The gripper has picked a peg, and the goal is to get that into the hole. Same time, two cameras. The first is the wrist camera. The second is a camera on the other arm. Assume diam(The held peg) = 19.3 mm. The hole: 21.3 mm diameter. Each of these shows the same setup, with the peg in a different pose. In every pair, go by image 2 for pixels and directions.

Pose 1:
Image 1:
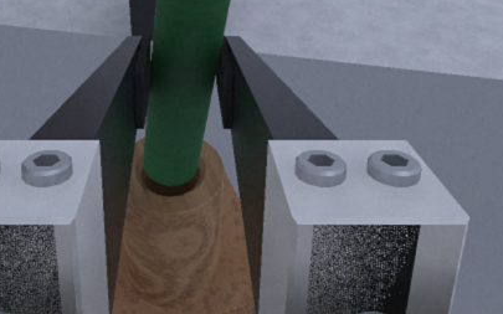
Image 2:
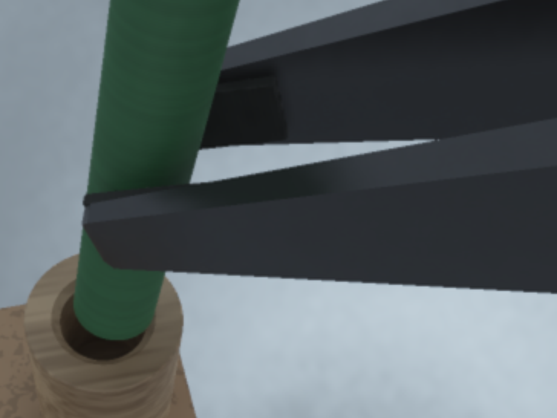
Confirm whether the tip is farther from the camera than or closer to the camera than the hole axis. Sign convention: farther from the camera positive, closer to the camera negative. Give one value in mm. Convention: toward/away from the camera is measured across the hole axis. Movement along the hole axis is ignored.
-0.2
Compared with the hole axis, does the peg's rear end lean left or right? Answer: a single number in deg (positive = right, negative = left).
6.1
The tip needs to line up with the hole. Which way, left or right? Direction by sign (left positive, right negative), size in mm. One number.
2.6
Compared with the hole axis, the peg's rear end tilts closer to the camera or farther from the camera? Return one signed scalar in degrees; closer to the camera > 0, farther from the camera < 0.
-5.0

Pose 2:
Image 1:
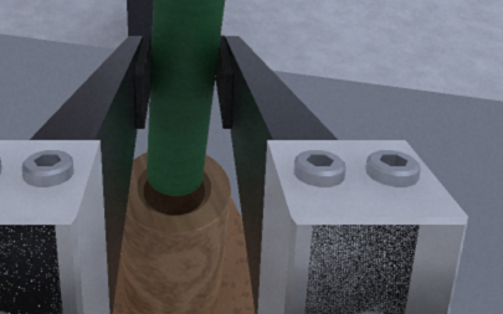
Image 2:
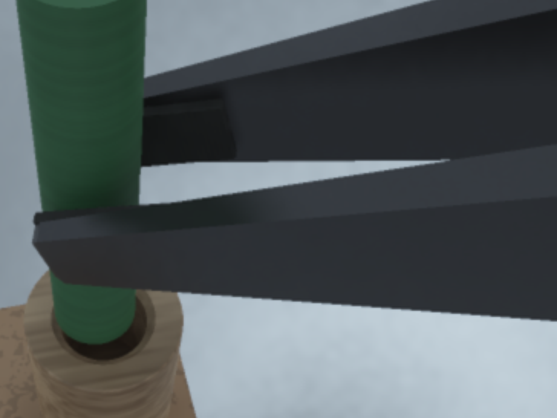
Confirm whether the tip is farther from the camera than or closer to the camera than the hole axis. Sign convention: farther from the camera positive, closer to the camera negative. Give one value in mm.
0.4
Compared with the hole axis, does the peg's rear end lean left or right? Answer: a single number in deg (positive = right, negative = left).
-0.1
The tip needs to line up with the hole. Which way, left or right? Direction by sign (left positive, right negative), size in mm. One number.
-2.0
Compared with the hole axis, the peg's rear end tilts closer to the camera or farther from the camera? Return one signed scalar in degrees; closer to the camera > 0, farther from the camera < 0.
-2.5

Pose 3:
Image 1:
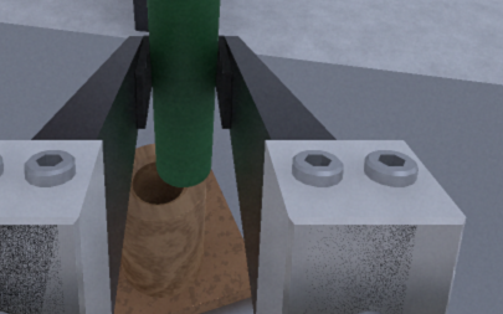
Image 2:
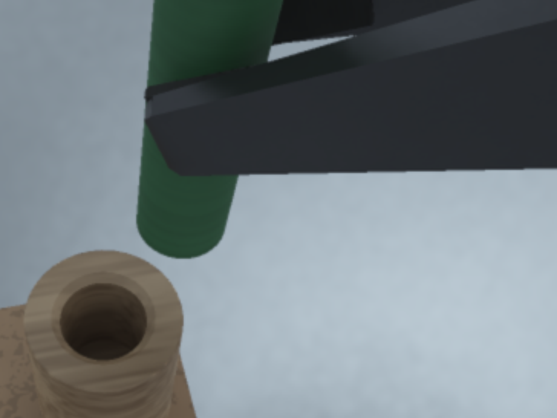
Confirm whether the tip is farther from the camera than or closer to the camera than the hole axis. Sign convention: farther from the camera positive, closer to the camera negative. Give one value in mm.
9.3
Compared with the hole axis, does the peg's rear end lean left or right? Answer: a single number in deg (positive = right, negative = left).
1.2
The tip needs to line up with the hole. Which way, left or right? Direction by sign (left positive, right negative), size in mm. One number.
16.4
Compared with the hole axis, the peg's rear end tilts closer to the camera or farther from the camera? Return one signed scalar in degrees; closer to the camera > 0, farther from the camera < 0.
0.1

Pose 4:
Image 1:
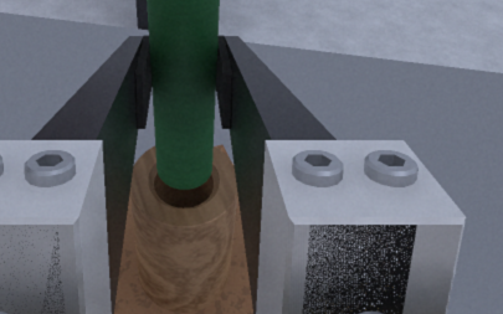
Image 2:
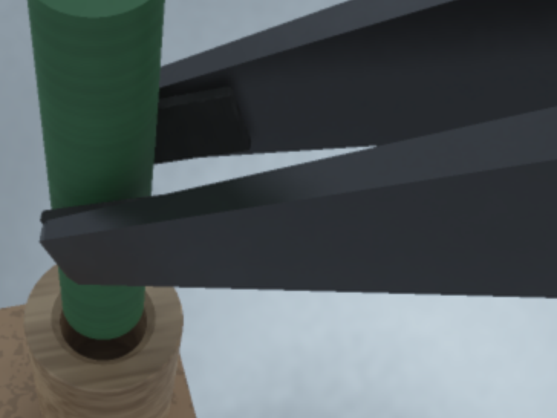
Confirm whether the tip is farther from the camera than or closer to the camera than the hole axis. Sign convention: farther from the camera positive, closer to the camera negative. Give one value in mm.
0.2
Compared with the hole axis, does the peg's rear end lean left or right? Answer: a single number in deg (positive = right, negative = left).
0.0
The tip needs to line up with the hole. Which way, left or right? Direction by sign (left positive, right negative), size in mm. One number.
0.0
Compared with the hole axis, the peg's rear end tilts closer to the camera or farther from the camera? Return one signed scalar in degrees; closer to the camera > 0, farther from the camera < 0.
0.3
